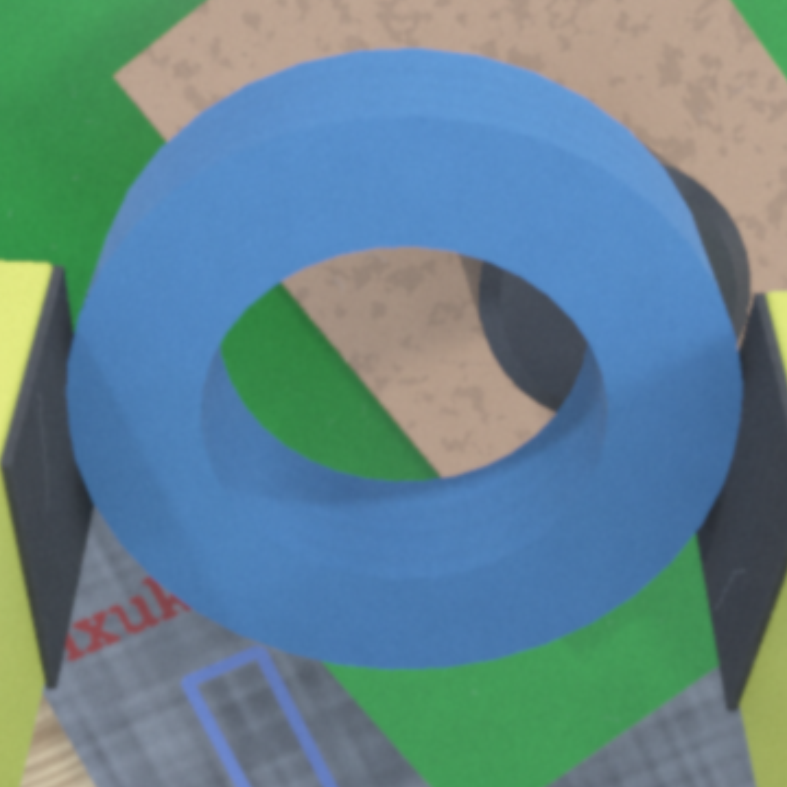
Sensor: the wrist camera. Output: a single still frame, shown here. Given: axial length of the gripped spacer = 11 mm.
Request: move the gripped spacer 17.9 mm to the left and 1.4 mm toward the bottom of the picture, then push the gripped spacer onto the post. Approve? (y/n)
No. That move goes the wrong way. Tilt the gripped spacer's back end 17.3° toward the top of the picture, pivoting on its leading end. Shift the gripped spacer 17.9 mm to the right and 1.4 mm toward the bottom of the picture. Then push it straight on.
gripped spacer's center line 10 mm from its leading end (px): [404, 418]
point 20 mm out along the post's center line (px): [669, 368]
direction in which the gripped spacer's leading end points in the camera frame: [0.00, -0.51, 0.86]
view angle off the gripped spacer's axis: 32.5°
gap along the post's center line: 16.1 mm
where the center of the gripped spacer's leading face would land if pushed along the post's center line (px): [397, 282]
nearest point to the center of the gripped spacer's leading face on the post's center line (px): [657, 352]
